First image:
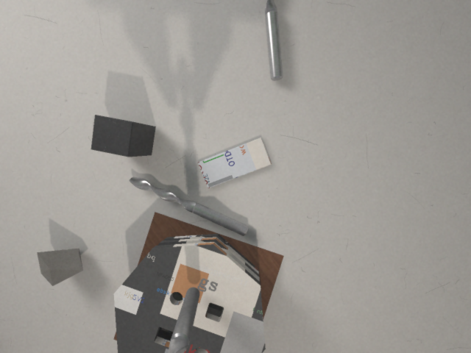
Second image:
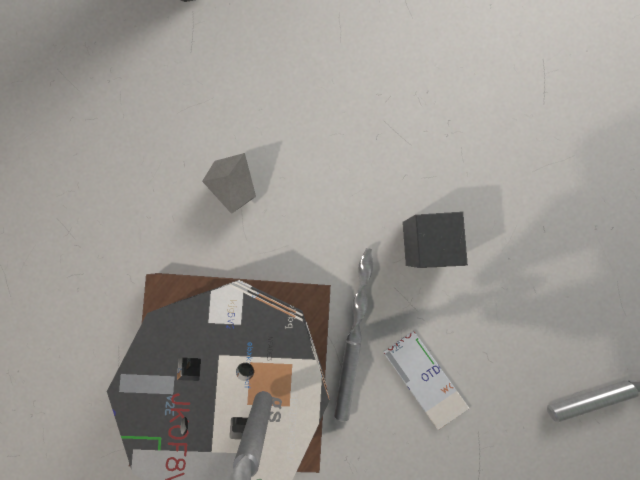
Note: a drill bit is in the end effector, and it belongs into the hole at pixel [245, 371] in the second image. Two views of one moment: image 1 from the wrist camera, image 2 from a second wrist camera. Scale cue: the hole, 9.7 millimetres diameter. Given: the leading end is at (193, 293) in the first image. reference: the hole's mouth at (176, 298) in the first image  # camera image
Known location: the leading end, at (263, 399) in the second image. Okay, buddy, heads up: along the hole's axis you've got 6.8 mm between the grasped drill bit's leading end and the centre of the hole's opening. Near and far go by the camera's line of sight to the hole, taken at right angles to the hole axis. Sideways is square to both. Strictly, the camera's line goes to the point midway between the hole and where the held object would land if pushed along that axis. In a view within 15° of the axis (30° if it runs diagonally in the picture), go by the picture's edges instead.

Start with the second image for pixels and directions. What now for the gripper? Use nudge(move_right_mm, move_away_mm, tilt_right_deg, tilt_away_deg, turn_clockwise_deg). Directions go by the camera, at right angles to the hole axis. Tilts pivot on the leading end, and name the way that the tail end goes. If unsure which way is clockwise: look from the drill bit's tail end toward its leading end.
nudge(-13.8, -7.5, 0, -5, 0)
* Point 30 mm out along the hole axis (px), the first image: (161, 323)
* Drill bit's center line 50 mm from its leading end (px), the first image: (178, 347)
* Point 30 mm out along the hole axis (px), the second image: (233, 396)
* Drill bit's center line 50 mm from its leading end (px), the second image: (243, 473)
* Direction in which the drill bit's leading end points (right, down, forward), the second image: [-0.02, -0.03, 1.00]
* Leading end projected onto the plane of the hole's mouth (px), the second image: (265, 393)
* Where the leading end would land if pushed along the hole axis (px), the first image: (195, 288)

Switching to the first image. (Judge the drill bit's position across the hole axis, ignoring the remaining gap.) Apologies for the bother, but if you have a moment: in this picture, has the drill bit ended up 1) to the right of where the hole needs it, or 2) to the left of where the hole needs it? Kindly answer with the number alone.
1
